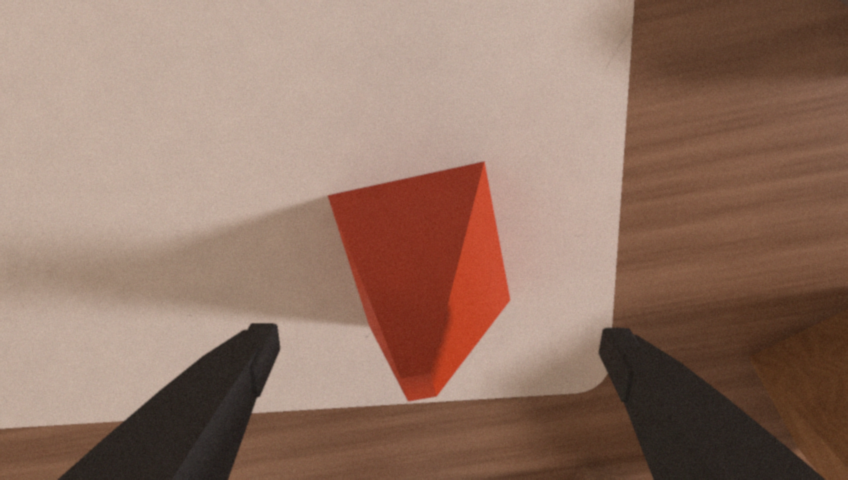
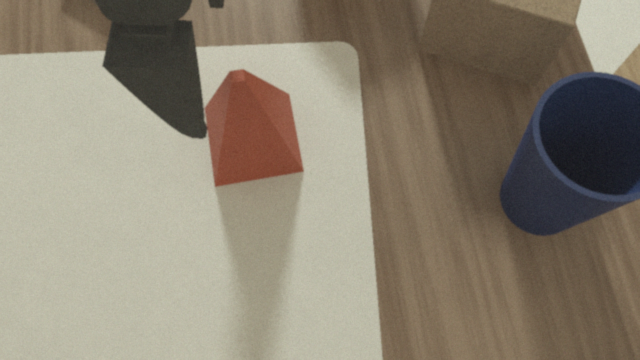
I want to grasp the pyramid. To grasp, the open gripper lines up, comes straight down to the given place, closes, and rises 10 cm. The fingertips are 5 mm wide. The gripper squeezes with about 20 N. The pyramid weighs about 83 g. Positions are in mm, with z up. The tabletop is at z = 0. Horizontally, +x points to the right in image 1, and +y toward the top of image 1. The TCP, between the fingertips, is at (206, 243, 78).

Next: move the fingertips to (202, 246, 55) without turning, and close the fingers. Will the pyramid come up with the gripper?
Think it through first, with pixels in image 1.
Open fingertips: (285, 277) and (558, 281)
Their height above the table: 55 mm
Way in: clear.
Between the pads: nothing. They close 3 mm to the side of it.
Answer: No.

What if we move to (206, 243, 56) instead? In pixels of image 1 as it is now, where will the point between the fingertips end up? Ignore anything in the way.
(438, 288)

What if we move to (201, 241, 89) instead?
(415, 380)
